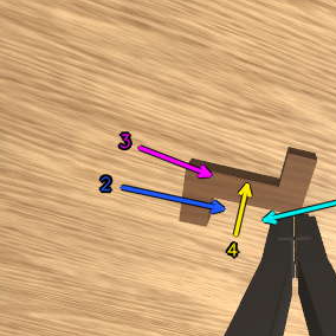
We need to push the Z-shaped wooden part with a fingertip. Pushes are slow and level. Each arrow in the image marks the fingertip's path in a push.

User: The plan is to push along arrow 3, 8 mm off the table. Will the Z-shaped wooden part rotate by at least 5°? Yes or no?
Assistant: No

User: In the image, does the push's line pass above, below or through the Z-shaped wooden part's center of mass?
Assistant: Through it

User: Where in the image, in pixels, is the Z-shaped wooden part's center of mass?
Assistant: [246, 187]

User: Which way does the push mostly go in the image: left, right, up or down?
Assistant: right

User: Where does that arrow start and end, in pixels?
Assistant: From [140, 147] to [209, 174]
